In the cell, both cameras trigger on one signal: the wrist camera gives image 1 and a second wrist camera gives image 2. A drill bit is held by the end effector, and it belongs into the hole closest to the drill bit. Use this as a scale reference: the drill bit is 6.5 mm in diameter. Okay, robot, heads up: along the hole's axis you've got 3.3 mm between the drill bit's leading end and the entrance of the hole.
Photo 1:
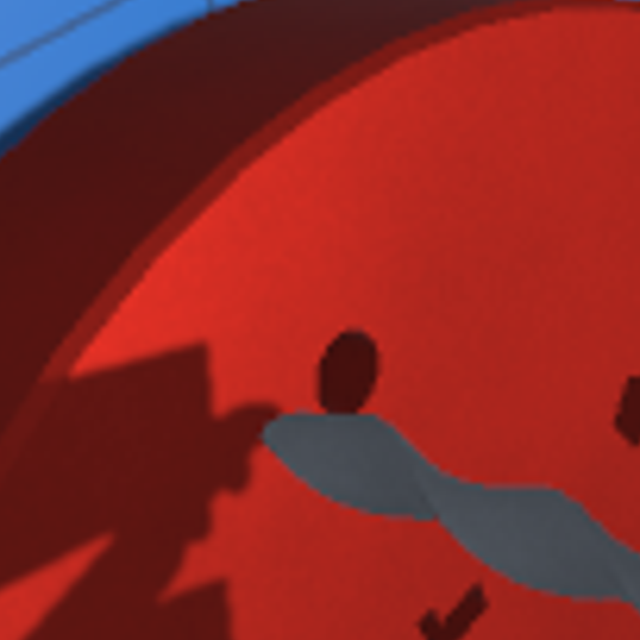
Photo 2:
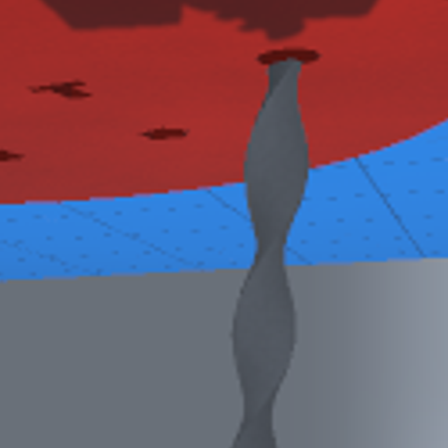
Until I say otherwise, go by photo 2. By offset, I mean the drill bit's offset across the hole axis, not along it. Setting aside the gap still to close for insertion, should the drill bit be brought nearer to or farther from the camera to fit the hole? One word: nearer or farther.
farther
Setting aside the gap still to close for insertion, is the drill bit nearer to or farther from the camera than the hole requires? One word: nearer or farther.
nearer
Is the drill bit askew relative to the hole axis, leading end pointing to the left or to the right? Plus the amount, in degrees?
right, 5°
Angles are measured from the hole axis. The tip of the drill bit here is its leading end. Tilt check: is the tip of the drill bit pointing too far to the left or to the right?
right
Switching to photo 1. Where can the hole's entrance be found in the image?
x=347, y=373
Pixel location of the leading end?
x=293, y=431
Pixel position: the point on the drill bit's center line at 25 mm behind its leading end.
x=564, y=547
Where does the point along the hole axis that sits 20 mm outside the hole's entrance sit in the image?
x=552, y=435
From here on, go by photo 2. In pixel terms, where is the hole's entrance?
x=288, y=57
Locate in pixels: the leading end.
x=284, y=67
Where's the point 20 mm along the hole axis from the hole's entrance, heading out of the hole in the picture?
x=288, y=249
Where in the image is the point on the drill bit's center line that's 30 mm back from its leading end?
x=261, y=370
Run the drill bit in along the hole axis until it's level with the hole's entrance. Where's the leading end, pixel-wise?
x=284, y=33
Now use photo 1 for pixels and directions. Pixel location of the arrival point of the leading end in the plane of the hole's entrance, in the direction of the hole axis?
x=262, y=421
